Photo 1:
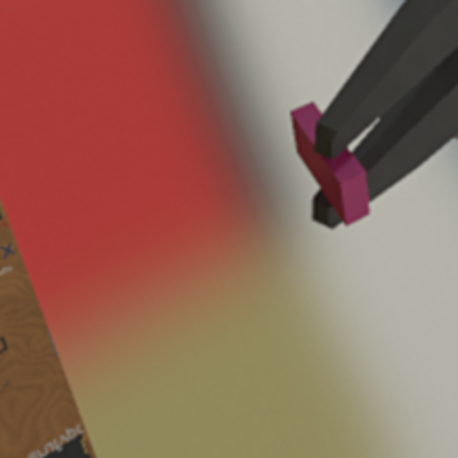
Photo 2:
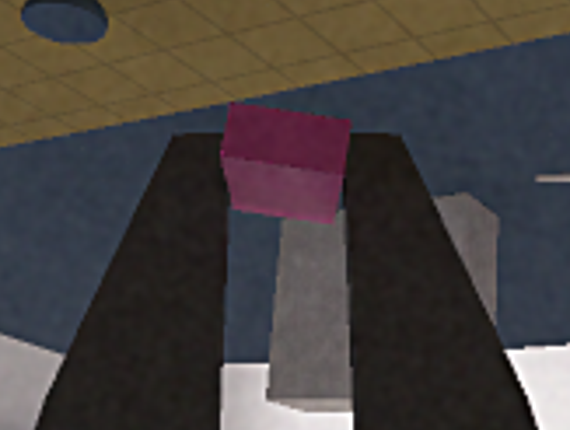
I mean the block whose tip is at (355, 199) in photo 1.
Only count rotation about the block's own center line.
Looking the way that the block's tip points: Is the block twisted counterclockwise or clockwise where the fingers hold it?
clockwise
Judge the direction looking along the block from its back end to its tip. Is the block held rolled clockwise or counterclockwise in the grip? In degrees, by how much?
clockwise, 9 deg
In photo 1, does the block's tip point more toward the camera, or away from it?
toward
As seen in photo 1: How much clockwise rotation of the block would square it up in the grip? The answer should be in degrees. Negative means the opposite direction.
9
